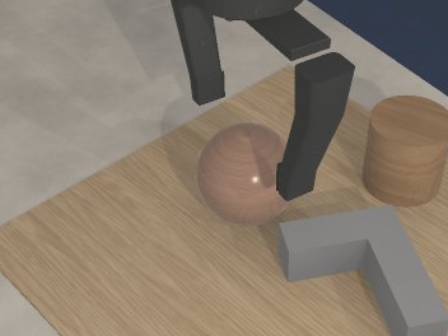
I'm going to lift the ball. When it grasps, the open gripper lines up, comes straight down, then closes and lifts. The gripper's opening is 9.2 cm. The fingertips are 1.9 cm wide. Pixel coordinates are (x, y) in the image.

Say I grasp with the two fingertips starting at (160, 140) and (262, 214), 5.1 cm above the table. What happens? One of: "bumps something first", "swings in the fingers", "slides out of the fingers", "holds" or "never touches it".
slides out of the fingers
